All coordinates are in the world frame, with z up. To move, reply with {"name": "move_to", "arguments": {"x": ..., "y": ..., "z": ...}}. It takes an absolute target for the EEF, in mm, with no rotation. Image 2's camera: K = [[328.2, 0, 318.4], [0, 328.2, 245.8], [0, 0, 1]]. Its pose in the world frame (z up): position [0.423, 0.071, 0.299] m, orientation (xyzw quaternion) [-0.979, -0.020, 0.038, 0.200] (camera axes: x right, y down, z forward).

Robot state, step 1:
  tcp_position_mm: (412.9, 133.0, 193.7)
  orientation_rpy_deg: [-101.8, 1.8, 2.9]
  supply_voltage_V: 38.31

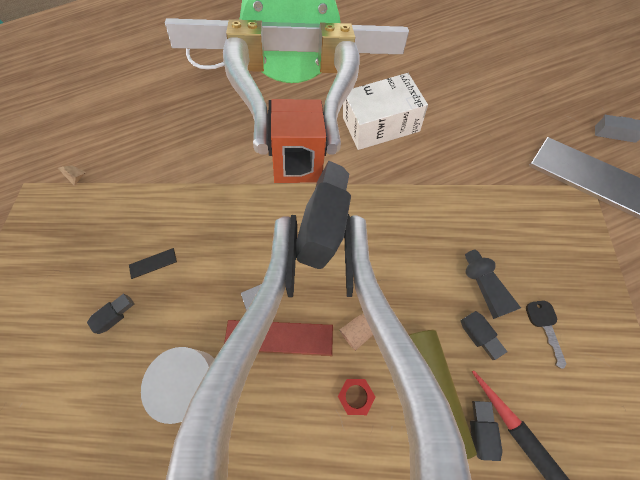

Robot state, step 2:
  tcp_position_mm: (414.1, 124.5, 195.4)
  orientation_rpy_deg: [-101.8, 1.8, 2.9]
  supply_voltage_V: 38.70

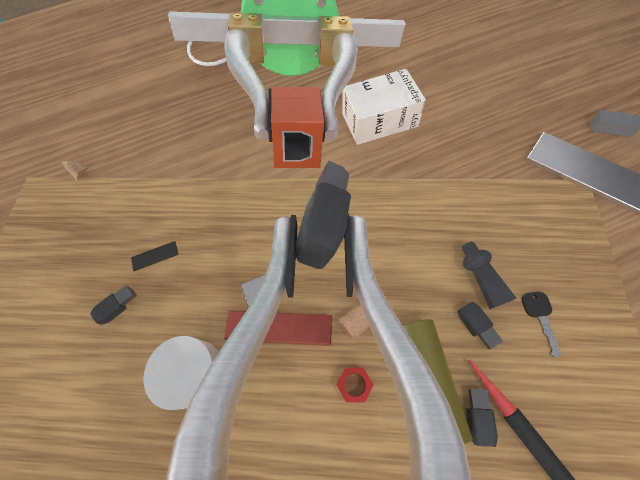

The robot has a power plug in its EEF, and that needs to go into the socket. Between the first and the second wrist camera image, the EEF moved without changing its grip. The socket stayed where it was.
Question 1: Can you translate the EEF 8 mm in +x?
{"name": "move_to", "arguments": {"x": 422.1, "y": 124.5, "z": 195.4}}
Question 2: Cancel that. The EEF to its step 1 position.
{"name": "move_to", "arguments": {"x": 412.9, "y": 133.0, "z": 193.7}}
